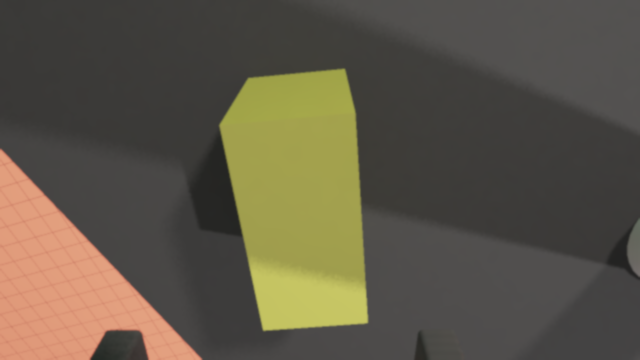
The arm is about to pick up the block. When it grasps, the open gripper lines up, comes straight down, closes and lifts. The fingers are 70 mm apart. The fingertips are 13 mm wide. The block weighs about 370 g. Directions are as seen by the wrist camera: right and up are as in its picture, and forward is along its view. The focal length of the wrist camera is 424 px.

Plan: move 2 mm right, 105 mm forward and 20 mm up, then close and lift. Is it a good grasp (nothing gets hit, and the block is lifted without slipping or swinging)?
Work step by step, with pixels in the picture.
Open fingertips: (234, 229) and (372, 229)
Their height above the table: 47 mm
Way in: clear.
The fingers overlap it by 27 mm from their tips.
Width at the pads: 52 mm
Once gripped, the pads press on it about 5° from head-on.
Weight: about 370 g
Center of mass: (305, 195), 14 mm horizontally from the middle of where it's gripped
The pads can hold that.
Answer: Yes

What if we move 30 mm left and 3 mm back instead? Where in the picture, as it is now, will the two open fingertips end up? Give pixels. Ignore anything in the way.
(24, 355) and (299, 355)

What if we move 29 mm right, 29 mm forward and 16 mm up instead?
(270, 266) and (481, 266)
